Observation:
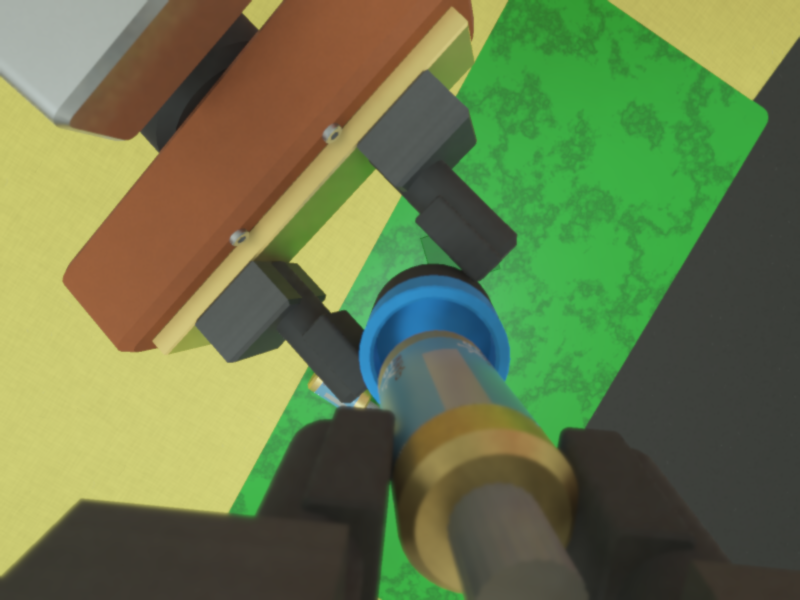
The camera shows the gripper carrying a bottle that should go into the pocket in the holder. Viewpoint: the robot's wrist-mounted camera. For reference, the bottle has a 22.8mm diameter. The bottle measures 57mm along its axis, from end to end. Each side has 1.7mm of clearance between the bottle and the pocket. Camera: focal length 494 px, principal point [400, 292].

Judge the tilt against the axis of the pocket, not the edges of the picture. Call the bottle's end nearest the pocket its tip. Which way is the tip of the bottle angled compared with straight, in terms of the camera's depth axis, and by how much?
Away from the camera, 2°

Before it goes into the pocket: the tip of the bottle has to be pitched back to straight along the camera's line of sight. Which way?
Toward the lens

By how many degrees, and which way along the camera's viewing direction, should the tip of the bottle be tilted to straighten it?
2° toward the camera

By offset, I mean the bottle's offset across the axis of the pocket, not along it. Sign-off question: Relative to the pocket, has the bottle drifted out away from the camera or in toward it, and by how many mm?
Out away from the camera, 2.9 mm

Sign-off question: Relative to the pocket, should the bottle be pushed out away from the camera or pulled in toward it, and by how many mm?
In toward the camera, 2.9 mm

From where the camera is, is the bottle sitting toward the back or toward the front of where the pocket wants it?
back

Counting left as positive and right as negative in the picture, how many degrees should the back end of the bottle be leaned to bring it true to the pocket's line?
8°
